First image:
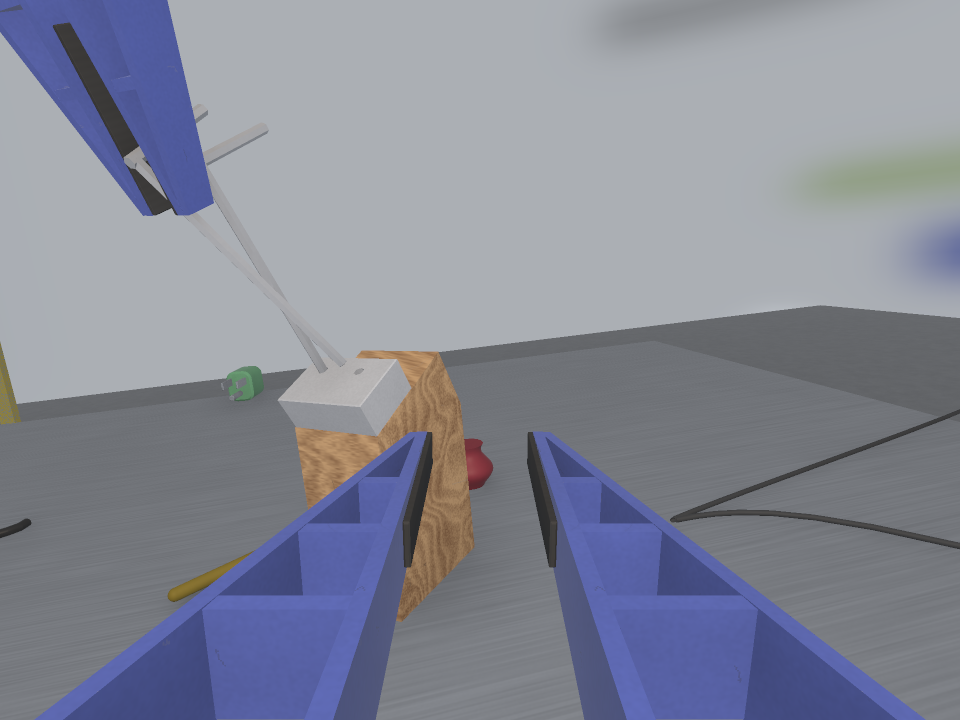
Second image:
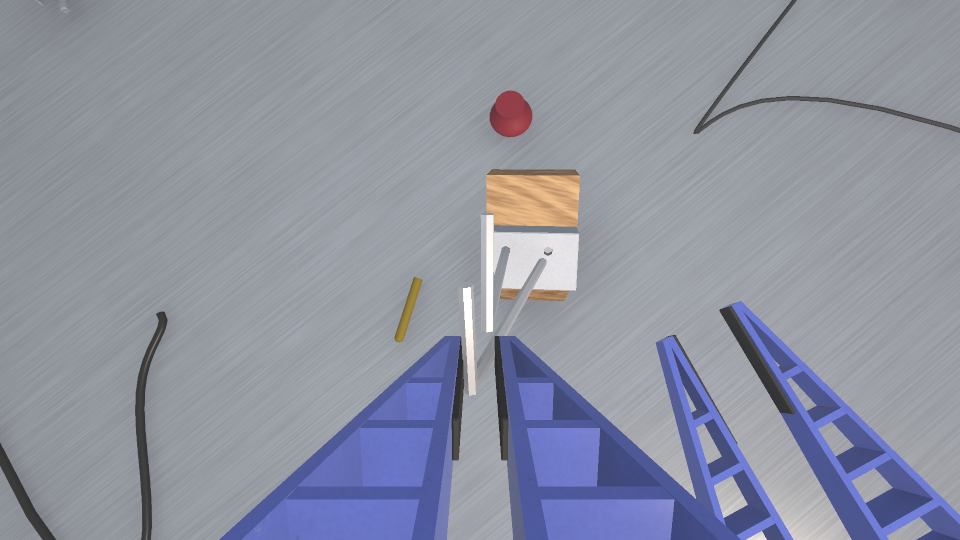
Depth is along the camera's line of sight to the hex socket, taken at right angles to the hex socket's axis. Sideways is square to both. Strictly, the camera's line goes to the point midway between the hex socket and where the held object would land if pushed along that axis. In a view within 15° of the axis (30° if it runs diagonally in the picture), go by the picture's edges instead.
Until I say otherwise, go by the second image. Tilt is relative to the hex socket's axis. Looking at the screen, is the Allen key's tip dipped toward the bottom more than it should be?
No

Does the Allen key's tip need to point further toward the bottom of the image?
Yes

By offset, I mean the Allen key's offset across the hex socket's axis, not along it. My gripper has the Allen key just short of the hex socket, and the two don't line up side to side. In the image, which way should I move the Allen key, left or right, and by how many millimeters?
Right, 1.8 mm

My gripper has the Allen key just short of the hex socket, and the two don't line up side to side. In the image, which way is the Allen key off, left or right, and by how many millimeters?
Left, 1.8 mm

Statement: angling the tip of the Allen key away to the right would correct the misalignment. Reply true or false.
false

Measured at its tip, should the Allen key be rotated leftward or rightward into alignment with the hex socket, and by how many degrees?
Leftward, 13°

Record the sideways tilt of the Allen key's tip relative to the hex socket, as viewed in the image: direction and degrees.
Right, 13°

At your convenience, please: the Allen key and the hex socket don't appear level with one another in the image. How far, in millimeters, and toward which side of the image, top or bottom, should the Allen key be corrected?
Toward the top, 2.4 mm

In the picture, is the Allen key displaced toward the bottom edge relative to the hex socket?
Yes
